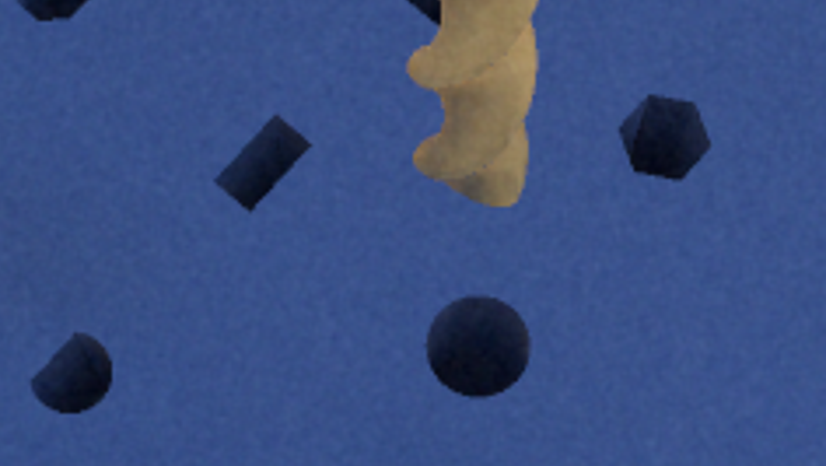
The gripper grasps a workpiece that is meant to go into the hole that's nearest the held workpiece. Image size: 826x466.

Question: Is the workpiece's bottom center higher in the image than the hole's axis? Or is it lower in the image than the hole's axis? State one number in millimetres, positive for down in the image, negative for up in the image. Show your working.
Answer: Bottom at [470, 171], hole at [478, 346]
Gap along the axis ≈ 37.5 mm
Pushed straight in, it lands at [456, 304]
Its miss has a component of 41.4 px up in the image
Scale that way ≈ 11.47 px/mm
Offset = 41.4 / 11.47 = 3.6 mm
So: -3.6
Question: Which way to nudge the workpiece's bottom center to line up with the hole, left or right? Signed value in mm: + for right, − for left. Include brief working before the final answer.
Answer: Bottom at [470, 171], hole at [478, 346]
Gap along the axis ≈ 37.5 mm
Pushed straight in, it lands at [456, 304]
Its miss has a component of 21.4 px left
Scale that way ≈ 11.77 px/mm
Offset = 21.4 / 11.77 = 1.8 mm
So: 1.8
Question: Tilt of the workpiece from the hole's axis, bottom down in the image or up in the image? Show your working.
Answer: Bottom at [470, 171]
30 mm back along its center line: [472, 30]
If it were straight, that would be at [486, 14]
The difference has a component of 16.2 px down in the image
At about 16.47 px/mm, that's 16.2 / 16.47 = 1.0 mm
Its rear end leans asin(1.0 / 30) = 2° that way, so its bottom points up in the image
So: Up
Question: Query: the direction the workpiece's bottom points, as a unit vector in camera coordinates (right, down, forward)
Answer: [0.03, 0.13, 0.99]
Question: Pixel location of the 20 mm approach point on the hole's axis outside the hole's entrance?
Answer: [487, 285]
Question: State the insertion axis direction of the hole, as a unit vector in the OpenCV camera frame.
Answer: [0.00, 0.16, 0.99]
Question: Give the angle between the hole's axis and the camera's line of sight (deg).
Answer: 14
